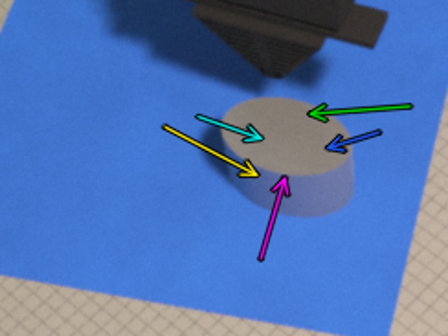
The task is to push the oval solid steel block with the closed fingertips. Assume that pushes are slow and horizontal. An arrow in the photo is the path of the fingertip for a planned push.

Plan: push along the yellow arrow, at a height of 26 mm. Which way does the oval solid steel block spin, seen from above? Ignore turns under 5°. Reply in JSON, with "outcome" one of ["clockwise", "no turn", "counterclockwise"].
{"outcome": "counterclockwise"}
